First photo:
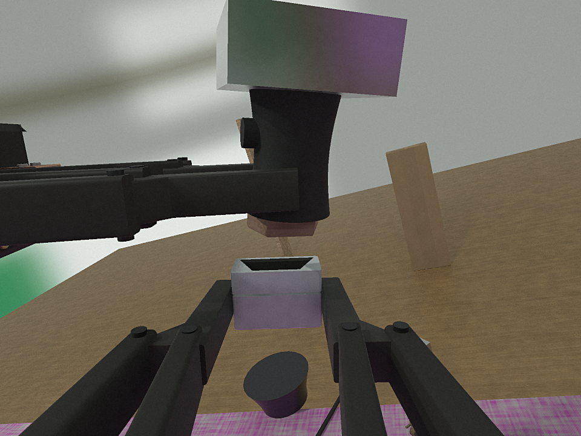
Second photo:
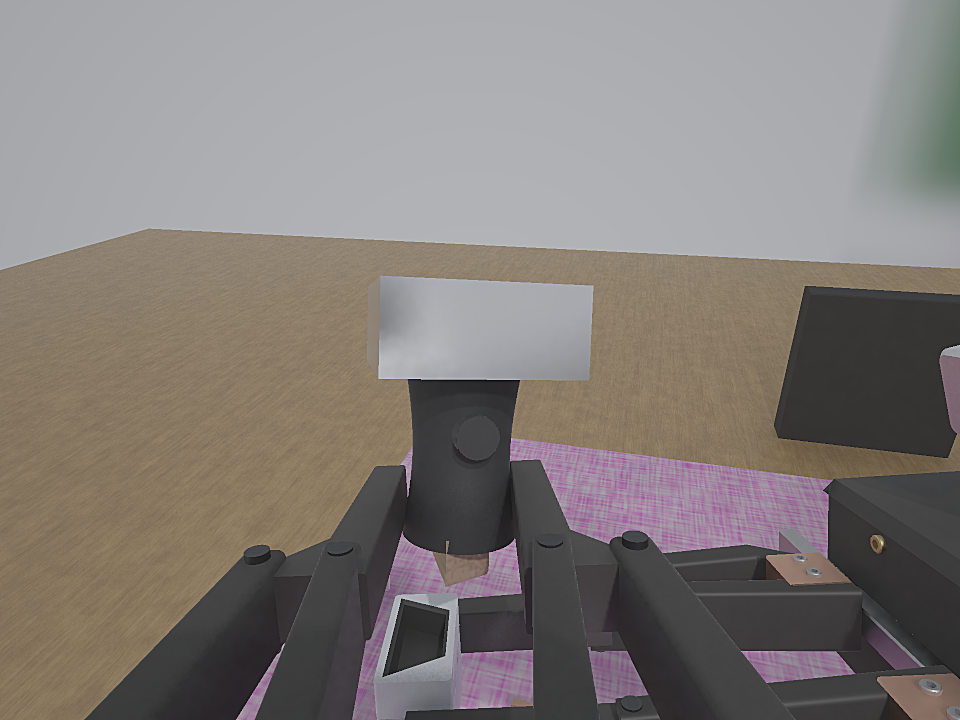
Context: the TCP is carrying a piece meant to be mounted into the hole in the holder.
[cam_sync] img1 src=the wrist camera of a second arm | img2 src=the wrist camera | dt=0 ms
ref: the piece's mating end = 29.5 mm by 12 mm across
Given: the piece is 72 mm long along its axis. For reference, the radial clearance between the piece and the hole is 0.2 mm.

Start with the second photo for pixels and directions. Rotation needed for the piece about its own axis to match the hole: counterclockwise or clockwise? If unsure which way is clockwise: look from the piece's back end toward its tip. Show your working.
Across its tip, its midline runs from (436, 563) to (478, 560)
Matched to the hole, that would run from (436, 560) to (479, 562)
So it's rolled about 14° counterclockwise
So: clockwise

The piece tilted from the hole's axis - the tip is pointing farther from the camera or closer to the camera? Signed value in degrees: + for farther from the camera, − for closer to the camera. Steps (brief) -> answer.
If it were straight, the piece would be seen about 62° from end-on
It's seen about 67° from end-on
Its back end leans 67 - 62 = 5° farther from the camera, so its tip points closer to the camera
So: -5

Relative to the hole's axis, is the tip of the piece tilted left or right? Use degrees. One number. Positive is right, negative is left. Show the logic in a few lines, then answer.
Tip at (457, 561)
50 mm back along its center line: (463, 373)
If it were straight, that would be at (447, 375)
The difference has a component of 16.8 px right
At about 3.93 px/mm, that's 16.8 / 3.93 = 4.3 mm
Its back end leans asin(4.3 / 50) = 5° that way, so its tip points left
So: -5

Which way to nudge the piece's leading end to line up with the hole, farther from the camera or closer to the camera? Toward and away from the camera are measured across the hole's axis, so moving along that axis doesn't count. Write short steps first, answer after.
The second photo: tip at (457, 561), hole at (420, 632)
The first photo: tip at (286, 231), hole at (276, 263)
Let g be the gap along the axis, d the offset away from the second photo's camera, and s the offset to the right in the second photo
s ≈ 11.0 mm
In the second photo it looks 15.9 mm out along the axis: 0.84 g + 0.55 d - 0.02 s = 15.9
In the first photo it looks 4.5 mm across the axis (right is positive): 1.0 d + 0.07 s = 4.5
Solving: g = 16.7 mm, d = 3.7 mm
So: closer
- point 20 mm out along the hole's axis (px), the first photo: (274, 218)
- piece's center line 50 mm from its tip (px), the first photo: (295, 96)
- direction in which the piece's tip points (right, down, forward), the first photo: [-0.06, 0.95, 0.29]
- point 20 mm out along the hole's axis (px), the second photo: (415, 561)
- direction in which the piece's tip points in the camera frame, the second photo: [-0.03, 1.00, 0.07]
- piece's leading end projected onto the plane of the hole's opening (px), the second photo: (461, 620)
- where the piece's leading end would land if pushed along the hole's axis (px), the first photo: (288, 272)

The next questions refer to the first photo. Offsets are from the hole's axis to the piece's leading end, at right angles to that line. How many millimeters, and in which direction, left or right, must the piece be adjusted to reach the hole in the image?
4.7 mm, left

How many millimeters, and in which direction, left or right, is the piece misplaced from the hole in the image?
4.7 mm, right

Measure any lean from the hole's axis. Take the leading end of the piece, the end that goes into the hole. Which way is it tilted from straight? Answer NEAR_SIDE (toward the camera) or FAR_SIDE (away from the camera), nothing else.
FAR_SIDE

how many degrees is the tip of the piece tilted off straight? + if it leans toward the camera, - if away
-4°
